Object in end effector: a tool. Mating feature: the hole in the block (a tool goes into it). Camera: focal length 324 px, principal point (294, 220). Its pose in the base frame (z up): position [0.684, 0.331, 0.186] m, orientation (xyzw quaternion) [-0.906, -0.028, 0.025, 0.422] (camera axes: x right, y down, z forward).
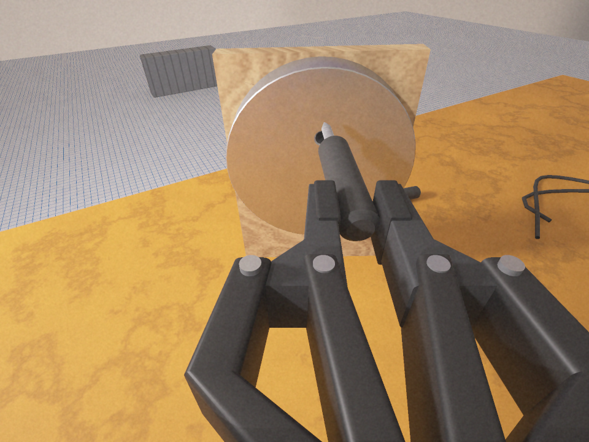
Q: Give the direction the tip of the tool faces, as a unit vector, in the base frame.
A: [-0.14, 0.99, 0.00]

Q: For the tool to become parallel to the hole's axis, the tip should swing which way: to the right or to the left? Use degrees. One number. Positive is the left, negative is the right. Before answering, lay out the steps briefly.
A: Tip at (324, 122)
50 mm back along its center line: (345, 185)
If it were straight, that would be at (335, 185)
The difference has a component of 10.5 px to the right
At about 3.1 px/mm, that's 10.5 / 3.1 = 3.4 mm
Its rear end leans asin(3.4 / 50) = 4° that way, so its tip points to the left
Answer: -4

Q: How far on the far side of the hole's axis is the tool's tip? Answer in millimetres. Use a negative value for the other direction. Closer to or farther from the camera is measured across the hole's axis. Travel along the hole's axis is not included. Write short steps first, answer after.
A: Tip at (324, 122), hole at (322, 138)
Gap along the axis ≈ 20.1 mm
Pushed straight in, it lands at (321, 105)
Its miss has a component of 32.1 px nearer to the camera
Scale that way ≈ 1.87 px/mm
Offset = 32.1 / 1.87 = 17.2 mm
Answer: -17.2

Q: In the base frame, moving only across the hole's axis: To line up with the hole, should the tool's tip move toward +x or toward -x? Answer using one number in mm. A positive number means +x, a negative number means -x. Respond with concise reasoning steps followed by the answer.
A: Move to the right ≈ -2.1 mm, along [0.98, 0.07, 0.18]
Move further from the camera ≈ 17.1 mm, along [0.18, 0.01, -0.98]
x: -2.1 × 0.98 + 17.1 × 0.18 = 1.0 mm
Answer: 1.0
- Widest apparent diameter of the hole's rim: 14 px
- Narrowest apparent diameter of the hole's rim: 12 px
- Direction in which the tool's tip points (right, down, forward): [-0.07, -0.64, 0.76]
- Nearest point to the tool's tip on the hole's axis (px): (325, 157)
